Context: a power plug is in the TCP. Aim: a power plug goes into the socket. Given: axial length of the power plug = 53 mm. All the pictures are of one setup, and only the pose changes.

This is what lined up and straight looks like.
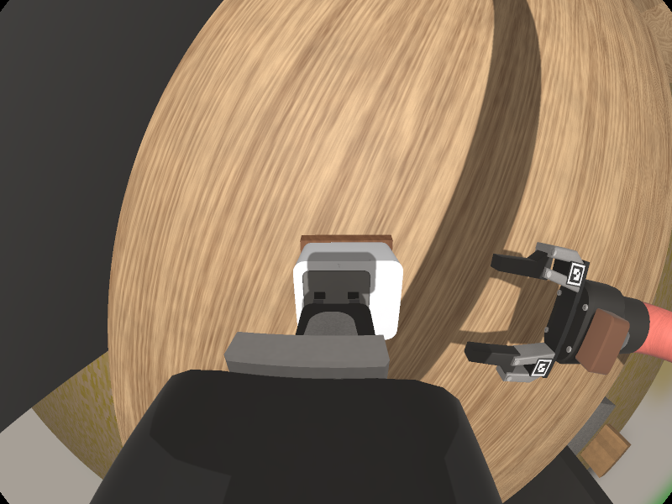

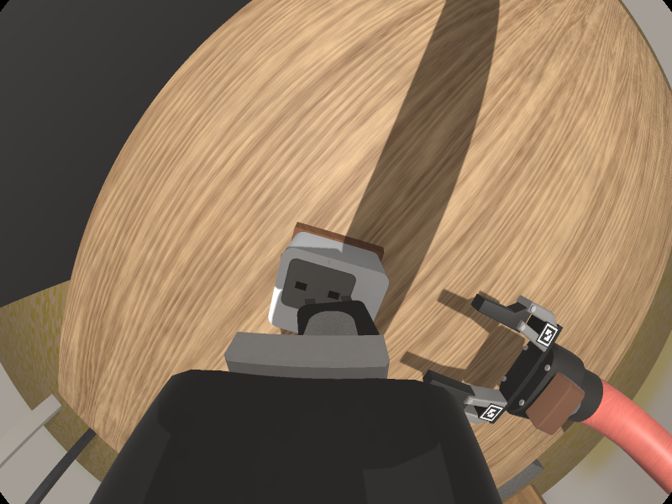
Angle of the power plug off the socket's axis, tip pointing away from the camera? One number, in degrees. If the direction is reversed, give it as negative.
-1

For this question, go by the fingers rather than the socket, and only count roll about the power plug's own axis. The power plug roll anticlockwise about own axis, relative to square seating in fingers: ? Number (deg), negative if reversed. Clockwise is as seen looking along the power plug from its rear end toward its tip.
0

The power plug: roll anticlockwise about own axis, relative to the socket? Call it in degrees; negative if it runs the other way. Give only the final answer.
17

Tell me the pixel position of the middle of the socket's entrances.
(317, 290)

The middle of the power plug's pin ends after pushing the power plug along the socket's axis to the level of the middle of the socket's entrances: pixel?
(328, 293)

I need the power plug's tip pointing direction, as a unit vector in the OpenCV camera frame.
[-0.16, -0.33, 0.93]

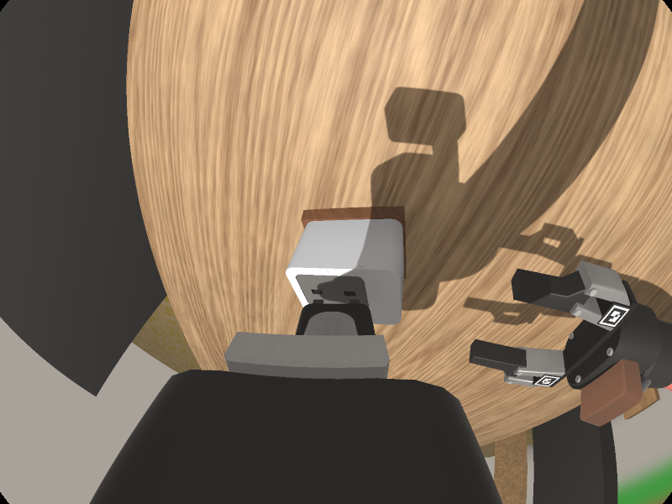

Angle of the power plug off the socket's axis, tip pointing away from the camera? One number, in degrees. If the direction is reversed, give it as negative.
30

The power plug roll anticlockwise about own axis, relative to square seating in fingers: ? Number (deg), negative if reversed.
0

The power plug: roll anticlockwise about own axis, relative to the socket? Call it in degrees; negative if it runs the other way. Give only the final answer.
-8

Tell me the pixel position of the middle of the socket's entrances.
(333, 292)

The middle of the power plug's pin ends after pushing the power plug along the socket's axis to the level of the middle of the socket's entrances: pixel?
(338, 293)

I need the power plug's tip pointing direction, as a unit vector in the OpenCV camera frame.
[0.01, -0.29, 0.96]

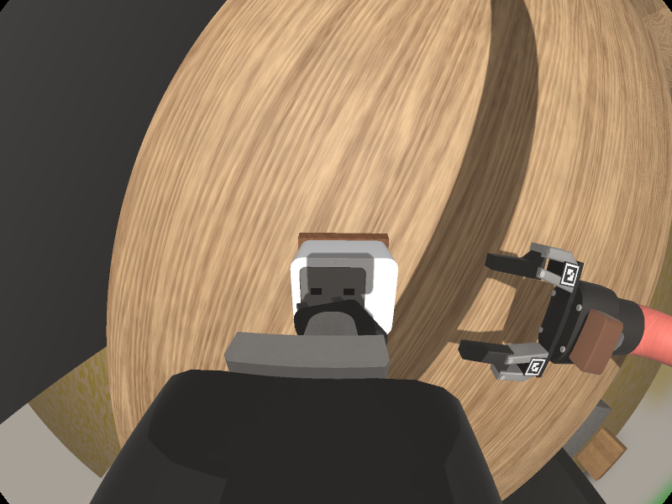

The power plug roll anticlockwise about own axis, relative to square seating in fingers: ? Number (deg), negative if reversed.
0

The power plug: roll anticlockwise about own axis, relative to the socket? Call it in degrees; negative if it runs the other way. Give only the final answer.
1

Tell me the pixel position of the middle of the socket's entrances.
(332, 291)

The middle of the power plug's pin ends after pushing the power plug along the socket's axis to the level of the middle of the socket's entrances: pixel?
(320, 292)

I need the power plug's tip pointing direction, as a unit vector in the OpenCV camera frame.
[-0.34, -0.29, 0.90]

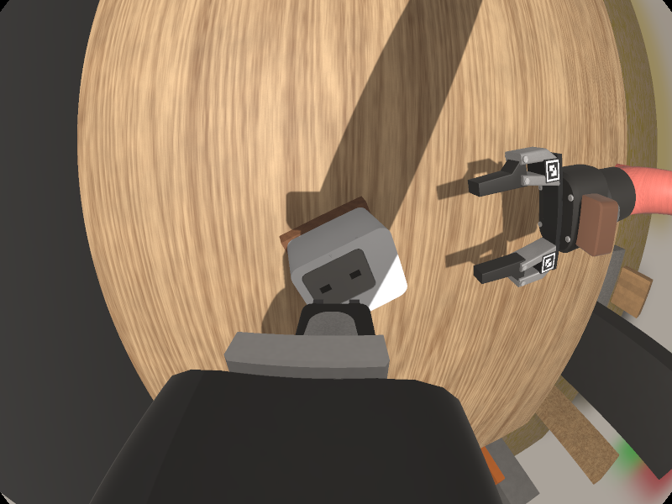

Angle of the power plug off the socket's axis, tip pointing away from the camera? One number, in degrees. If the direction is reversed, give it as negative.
14

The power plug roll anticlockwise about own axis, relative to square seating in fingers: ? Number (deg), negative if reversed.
0

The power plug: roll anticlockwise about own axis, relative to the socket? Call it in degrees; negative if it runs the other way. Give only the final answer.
-23

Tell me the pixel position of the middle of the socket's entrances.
(340, 281)

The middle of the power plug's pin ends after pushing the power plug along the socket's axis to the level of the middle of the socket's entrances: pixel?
(331, 288)

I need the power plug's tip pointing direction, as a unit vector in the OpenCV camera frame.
[0.01, -0.29, 0.96]

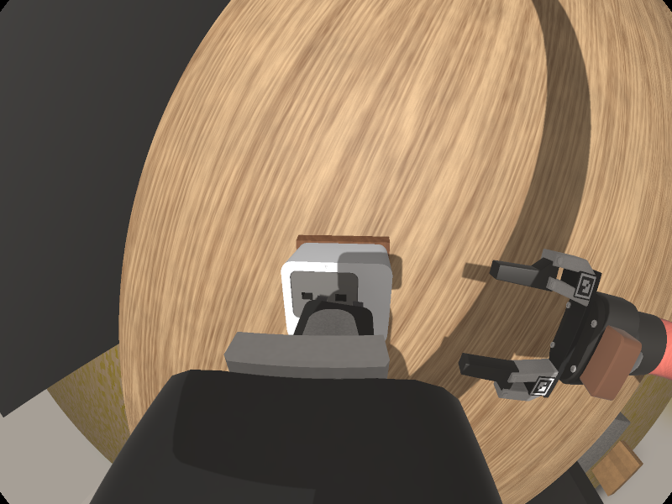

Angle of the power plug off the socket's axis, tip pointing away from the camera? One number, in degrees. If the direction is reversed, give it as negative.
-1

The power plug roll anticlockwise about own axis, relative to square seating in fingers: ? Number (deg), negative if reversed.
-8

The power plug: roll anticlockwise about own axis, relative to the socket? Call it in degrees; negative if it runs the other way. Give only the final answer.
-8

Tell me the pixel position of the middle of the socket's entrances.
(323, 297)

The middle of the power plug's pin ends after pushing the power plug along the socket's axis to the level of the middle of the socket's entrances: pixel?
(340, 297)

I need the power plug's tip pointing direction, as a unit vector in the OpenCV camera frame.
[0.09, -0.31, 0.95]

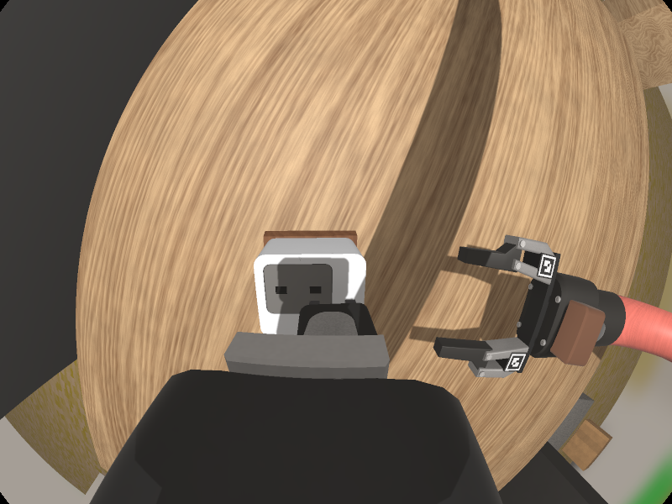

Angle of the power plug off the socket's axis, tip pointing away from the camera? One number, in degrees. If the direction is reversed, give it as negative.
0

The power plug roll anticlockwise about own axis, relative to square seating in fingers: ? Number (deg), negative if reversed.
0

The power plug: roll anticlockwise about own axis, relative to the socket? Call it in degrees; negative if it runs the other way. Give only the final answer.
1

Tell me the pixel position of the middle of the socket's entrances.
(298, 290)

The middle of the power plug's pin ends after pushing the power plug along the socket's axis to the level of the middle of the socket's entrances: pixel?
(331, 297)

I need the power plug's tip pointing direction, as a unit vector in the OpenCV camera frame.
[-0.07, -0.28, 0.96]

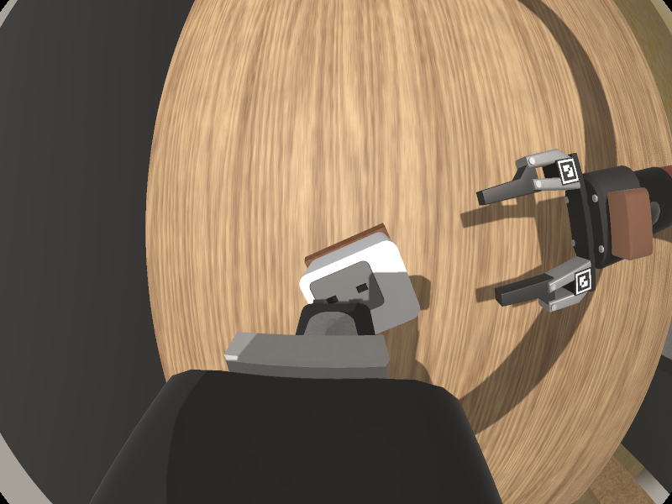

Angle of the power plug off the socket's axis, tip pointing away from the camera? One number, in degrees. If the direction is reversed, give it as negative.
-5

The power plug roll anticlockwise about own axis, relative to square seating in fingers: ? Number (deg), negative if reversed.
0

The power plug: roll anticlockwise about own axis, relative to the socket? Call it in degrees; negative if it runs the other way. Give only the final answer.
-24

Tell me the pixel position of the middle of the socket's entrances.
(347, 294)

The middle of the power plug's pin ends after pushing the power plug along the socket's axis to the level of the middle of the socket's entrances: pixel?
(337, 293)

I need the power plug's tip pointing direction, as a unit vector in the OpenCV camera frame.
[0.01, -0.29, 0.96]
